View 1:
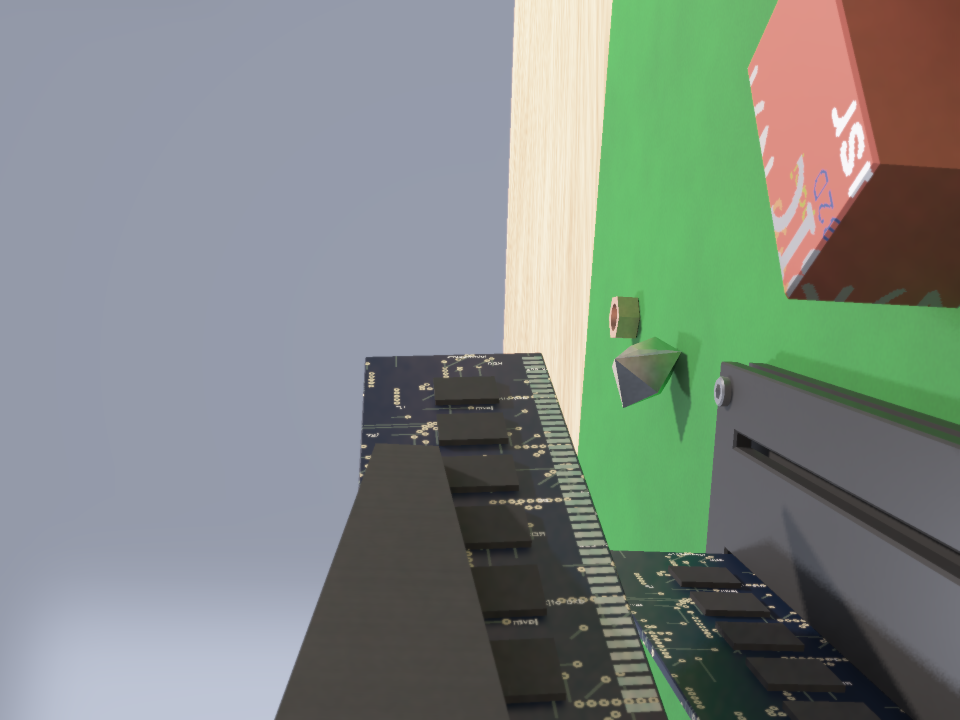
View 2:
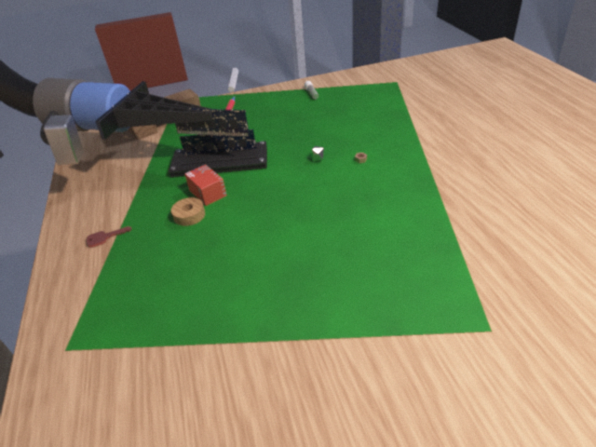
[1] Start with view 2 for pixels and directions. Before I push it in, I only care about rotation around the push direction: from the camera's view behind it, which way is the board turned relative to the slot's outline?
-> Clockwise
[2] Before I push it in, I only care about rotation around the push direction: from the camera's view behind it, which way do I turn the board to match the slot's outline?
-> Counterclockwise
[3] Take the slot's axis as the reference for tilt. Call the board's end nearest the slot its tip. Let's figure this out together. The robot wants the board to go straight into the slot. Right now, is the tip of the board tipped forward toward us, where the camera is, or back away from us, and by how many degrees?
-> Forward toward us, 4 degrees.
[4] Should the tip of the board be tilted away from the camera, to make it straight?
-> Yes
